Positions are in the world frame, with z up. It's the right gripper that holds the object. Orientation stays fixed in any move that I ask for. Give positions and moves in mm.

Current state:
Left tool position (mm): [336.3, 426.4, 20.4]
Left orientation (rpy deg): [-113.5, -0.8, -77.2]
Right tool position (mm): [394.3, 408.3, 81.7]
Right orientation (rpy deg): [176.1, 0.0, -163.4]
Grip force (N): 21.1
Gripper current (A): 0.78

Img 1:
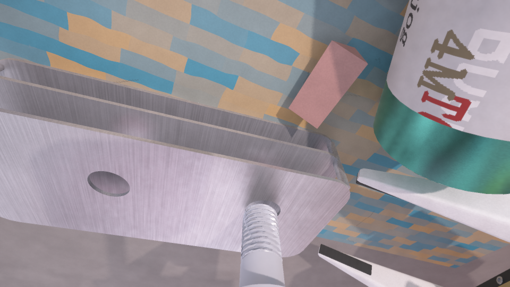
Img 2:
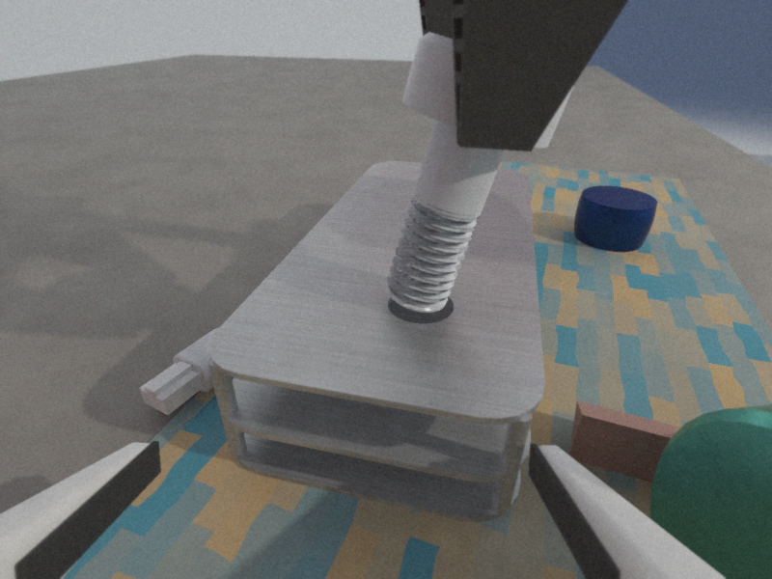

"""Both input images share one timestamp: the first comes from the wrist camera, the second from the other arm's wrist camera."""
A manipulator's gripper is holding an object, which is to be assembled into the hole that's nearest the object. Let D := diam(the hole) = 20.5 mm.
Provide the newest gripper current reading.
0.78 A

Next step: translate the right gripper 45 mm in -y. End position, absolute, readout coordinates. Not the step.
[394.3, 363.3, 81.7]

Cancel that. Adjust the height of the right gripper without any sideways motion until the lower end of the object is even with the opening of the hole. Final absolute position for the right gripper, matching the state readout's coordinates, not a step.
[394.3, 408.3, 79.3]
